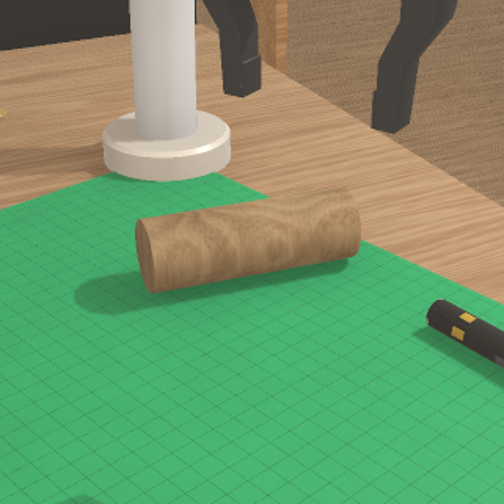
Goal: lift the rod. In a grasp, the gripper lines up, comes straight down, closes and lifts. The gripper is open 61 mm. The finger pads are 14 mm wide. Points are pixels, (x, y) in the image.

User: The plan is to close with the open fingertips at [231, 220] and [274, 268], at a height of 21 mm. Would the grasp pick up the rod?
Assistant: Yes.
